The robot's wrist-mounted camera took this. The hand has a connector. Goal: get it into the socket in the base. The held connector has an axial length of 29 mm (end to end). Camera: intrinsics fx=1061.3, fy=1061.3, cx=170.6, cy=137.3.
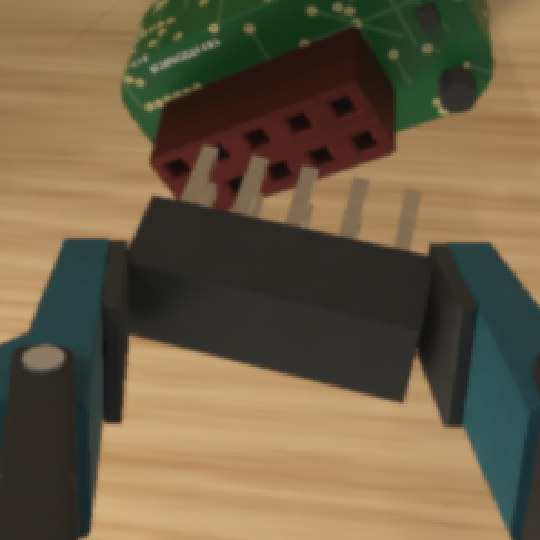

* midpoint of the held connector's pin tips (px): (307, 191)
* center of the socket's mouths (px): (268, 156)
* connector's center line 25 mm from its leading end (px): (270, 310)
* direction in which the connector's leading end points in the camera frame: [0.30, -0.64, 0.71]
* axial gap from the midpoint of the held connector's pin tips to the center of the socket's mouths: 13.1 mm
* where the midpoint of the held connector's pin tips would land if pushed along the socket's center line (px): (311, 138)
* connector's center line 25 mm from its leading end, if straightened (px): (298, 310)

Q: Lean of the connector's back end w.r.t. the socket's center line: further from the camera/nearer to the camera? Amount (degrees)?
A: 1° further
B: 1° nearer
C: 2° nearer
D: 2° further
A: D

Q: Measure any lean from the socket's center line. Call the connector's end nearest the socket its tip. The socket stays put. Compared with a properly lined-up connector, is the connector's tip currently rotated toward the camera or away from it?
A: The tip is rotated 2° toward the camera.

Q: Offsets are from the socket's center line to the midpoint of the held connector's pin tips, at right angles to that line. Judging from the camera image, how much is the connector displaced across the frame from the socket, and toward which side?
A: 6.9 mm toward the right

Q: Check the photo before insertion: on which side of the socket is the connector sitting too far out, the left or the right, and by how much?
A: The right, 6.9 mm

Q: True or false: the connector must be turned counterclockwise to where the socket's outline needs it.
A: True

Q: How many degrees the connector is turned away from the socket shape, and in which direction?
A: 32° clockwise

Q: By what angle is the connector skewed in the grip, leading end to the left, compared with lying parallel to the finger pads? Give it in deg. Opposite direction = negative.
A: -17

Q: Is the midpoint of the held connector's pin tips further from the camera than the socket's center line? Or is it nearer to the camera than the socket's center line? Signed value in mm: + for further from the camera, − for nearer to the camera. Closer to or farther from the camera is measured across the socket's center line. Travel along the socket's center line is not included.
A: -4.9

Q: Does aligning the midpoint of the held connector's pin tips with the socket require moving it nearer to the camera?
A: no

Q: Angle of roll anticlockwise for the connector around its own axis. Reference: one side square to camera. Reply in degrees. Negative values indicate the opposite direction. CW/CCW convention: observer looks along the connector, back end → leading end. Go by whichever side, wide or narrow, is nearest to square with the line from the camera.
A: 7

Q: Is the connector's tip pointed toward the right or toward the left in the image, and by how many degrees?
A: Toward the right, 9°
